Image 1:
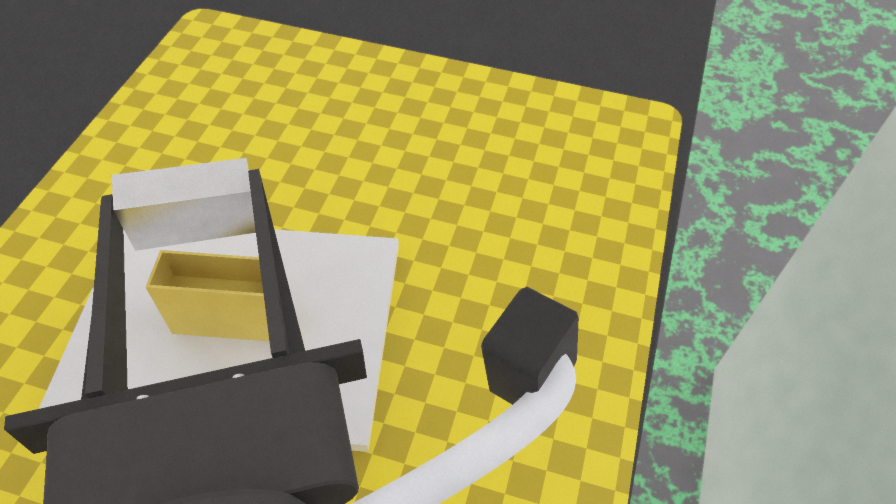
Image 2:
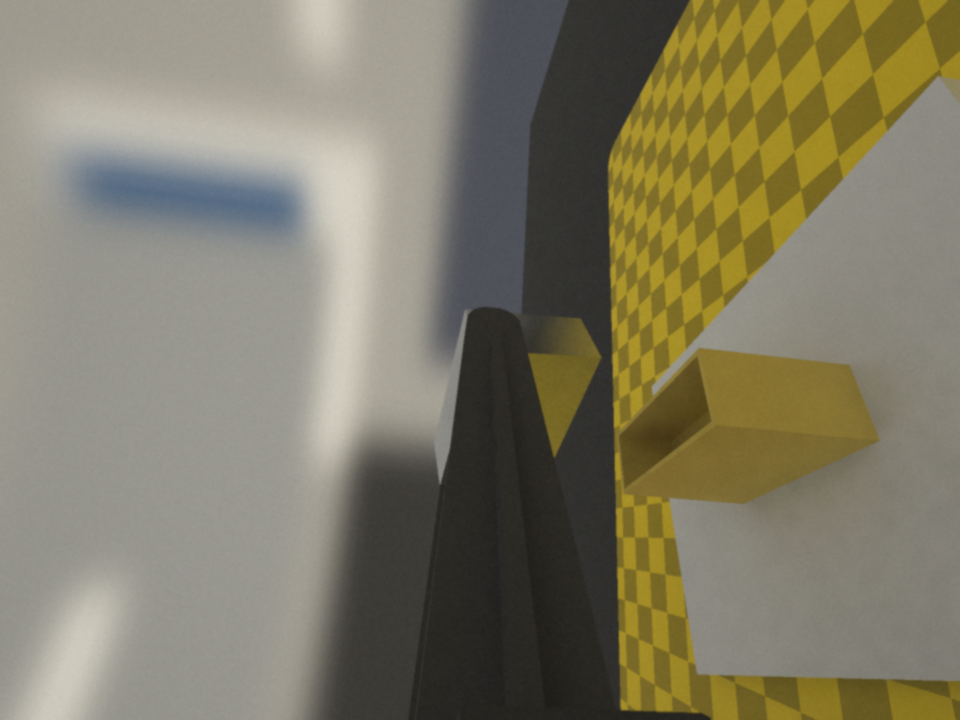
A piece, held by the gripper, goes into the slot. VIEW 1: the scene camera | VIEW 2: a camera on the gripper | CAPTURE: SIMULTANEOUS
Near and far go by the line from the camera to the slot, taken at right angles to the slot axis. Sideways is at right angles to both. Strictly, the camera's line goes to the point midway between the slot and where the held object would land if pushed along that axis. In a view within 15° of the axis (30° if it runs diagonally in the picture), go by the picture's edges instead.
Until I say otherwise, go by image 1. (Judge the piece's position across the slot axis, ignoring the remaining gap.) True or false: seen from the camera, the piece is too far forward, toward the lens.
False
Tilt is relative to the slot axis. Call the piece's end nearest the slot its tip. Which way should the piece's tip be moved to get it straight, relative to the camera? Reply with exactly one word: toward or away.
toward
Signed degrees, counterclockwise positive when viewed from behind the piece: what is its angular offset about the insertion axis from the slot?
+19
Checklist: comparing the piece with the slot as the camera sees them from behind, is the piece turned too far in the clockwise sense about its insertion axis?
No
